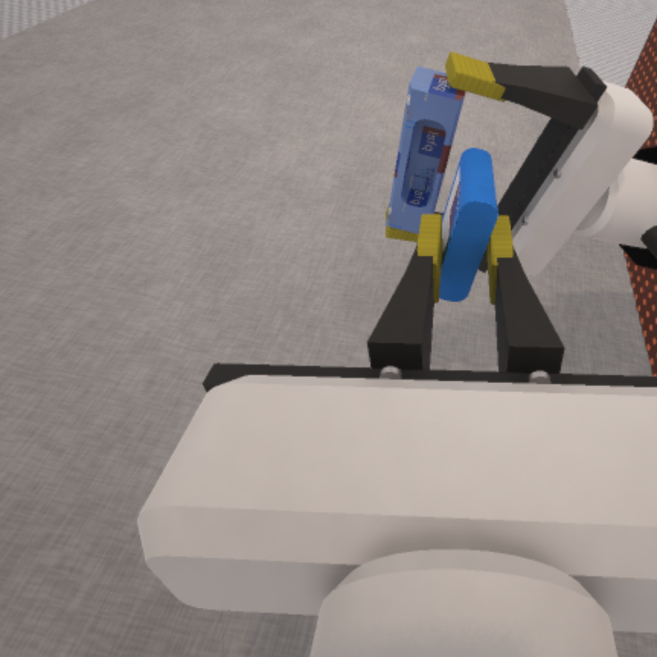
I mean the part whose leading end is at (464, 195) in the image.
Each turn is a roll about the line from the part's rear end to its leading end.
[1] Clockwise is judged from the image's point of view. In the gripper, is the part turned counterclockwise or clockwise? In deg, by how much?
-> Clockwise, 14 degrees
